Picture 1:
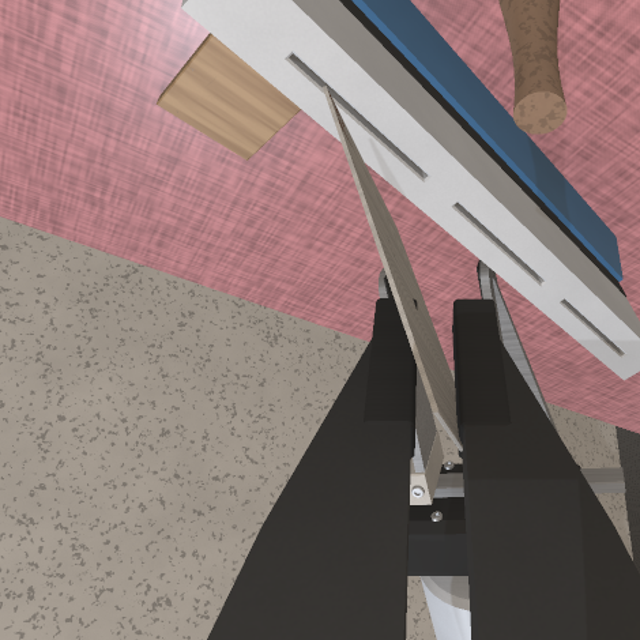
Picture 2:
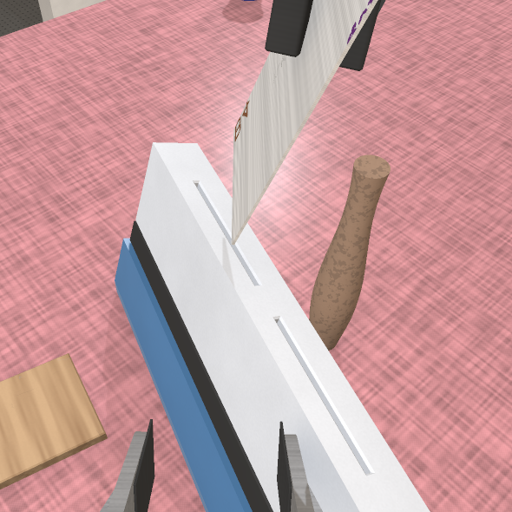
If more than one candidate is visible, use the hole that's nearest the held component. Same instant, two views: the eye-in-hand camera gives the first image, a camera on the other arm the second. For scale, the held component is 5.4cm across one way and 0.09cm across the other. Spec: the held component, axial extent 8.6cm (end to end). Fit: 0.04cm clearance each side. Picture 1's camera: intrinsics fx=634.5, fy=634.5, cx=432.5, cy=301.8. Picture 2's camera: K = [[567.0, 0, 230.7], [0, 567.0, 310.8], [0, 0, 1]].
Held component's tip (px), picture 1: [364, 166]
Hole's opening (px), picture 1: [365, 123]
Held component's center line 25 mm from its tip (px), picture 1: [388, 233]
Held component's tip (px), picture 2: [233, 183]
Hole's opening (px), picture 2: [225, 229]
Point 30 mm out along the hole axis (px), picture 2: [251, 158]
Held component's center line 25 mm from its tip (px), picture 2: [263, 124]
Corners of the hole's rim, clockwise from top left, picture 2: [195, 182], [199, 182], [259, 282], [254, 282]
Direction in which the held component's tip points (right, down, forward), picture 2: [-0.36, 0.52, 0.78]
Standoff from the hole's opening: 20 mm
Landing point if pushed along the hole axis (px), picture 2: [217, 228]
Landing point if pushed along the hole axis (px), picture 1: [356, 128]
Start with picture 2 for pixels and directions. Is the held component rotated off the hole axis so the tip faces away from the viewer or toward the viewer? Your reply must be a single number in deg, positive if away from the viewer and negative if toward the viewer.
8
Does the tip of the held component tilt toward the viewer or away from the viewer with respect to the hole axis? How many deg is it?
8° away
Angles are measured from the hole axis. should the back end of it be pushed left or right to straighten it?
left
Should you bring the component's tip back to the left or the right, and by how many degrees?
The right, 6°
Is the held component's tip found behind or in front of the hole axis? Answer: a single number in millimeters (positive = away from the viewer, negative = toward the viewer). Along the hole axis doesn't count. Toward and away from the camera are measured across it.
-1
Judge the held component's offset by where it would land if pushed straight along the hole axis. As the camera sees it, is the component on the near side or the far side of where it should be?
the near side
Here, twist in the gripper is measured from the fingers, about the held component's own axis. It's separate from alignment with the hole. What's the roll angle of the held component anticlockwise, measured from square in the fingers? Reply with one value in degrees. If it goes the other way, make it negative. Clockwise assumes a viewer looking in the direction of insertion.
16
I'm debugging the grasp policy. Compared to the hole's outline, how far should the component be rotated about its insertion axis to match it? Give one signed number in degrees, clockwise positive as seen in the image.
-23°
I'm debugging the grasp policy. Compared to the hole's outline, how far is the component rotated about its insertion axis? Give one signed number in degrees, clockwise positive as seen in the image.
23°
